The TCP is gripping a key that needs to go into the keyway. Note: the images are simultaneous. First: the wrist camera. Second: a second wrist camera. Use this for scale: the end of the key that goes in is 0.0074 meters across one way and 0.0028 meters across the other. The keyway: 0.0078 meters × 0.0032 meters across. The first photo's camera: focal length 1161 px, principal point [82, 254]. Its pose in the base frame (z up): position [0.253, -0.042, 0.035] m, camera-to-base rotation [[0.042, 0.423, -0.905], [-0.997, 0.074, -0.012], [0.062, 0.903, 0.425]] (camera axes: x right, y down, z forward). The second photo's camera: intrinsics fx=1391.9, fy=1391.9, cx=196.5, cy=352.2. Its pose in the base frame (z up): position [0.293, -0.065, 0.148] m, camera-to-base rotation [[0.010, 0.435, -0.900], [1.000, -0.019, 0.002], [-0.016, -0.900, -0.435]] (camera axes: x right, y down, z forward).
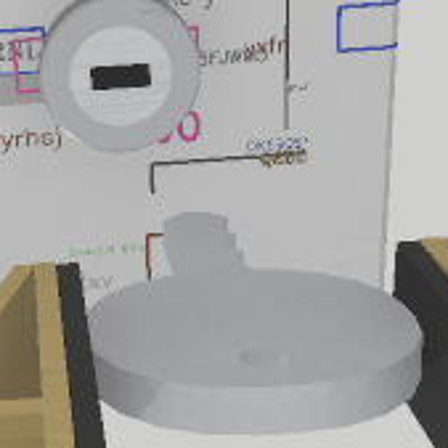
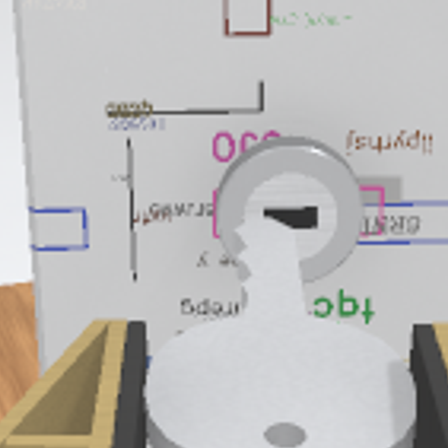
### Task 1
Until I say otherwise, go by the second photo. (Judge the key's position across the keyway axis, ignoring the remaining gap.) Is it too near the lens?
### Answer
Yes
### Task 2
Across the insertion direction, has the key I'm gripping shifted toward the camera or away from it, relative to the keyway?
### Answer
It has shifted toward the camera.
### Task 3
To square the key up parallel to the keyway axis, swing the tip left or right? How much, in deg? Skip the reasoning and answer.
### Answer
1° left
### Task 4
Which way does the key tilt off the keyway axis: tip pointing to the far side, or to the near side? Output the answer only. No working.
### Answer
near side
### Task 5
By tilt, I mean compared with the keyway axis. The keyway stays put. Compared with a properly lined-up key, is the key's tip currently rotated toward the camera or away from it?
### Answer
The tip is rotated 8° toward the camera.
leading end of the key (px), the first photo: [193, 223]
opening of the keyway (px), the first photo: [120, 76]
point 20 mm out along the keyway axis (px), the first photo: [133, 126]
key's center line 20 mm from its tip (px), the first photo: [219, 280]
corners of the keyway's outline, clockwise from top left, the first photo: [90, 67], [150, 62], [150, 86], [91, 90]
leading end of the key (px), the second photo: [261, 227]
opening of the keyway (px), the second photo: [290, 217]
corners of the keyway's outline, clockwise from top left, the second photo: [263, 207], [318, 206], [317, 227], [263, 228]
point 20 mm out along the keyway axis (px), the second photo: [301, 271]
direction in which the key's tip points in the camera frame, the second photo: [-0.01, -0.56, 0.83]
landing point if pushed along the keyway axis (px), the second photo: [250, 156]
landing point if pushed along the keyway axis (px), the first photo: [166, 140]
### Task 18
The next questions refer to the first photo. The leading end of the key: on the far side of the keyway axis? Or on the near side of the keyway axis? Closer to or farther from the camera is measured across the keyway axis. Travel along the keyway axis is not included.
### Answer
far side
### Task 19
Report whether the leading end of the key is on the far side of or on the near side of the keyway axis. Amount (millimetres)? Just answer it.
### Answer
10.2 mm to the far side
